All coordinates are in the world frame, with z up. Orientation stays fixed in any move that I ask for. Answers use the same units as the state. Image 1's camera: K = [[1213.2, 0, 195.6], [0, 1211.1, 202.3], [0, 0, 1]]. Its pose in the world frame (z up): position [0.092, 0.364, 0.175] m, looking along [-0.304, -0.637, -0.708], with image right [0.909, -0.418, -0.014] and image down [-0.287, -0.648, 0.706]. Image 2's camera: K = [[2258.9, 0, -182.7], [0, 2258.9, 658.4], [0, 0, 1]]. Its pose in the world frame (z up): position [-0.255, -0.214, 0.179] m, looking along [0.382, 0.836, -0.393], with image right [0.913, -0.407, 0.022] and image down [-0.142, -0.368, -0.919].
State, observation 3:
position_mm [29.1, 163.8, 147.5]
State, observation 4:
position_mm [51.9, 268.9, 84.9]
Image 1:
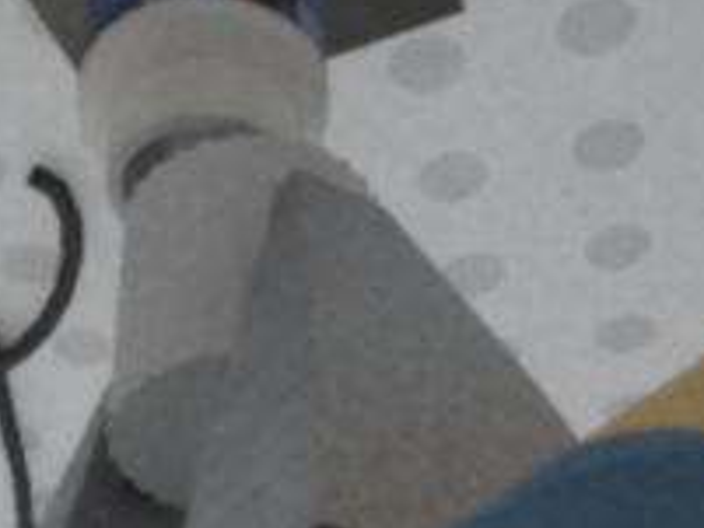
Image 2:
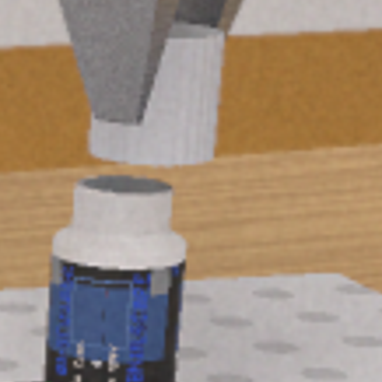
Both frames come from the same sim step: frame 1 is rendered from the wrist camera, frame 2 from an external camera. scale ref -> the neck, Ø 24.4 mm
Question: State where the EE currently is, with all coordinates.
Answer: [51.9, 268.9, 84.9]
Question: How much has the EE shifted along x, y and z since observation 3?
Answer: [22.8, 105.1, -62.6]
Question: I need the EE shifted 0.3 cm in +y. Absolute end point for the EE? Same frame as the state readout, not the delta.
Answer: [51.9, 271.9, 84.9]
